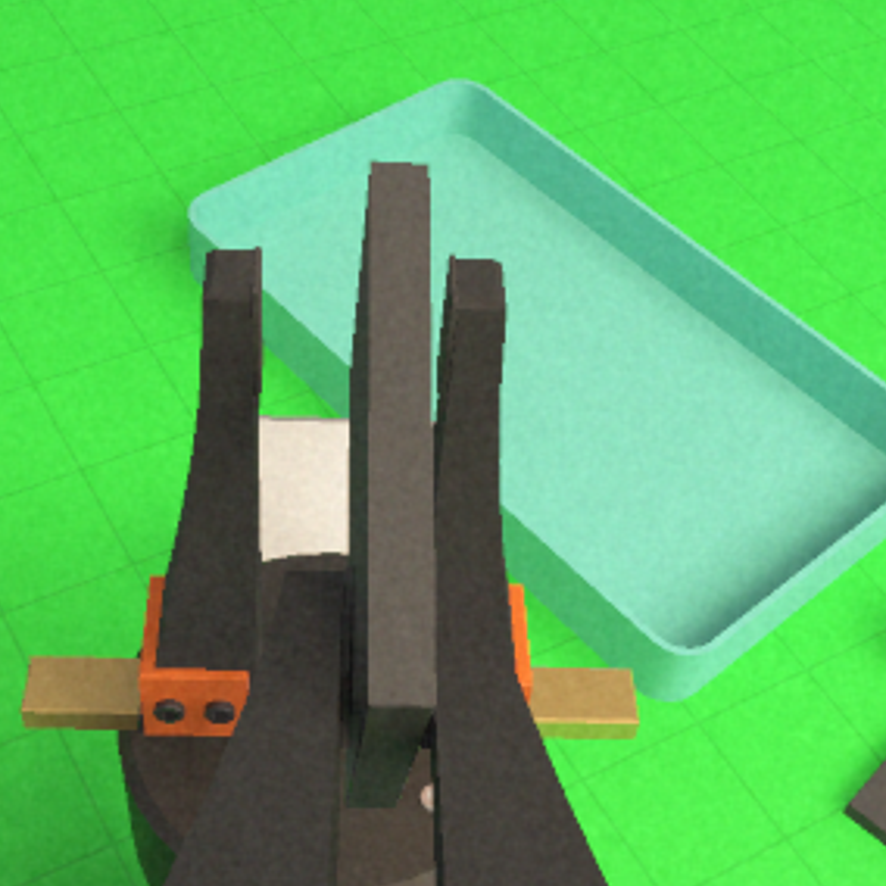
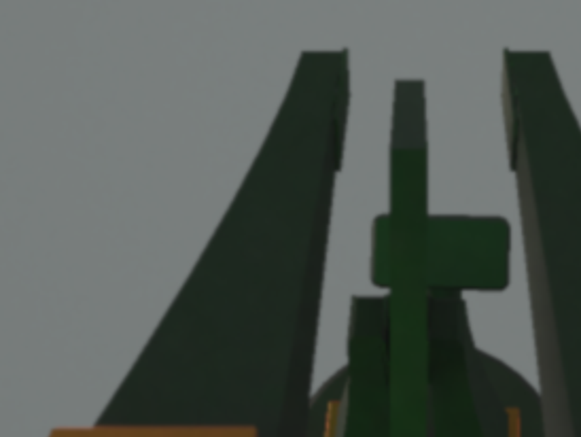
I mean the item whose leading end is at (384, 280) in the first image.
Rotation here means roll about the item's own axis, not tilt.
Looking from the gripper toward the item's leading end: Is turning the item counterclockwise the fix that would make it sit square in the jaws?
Yes
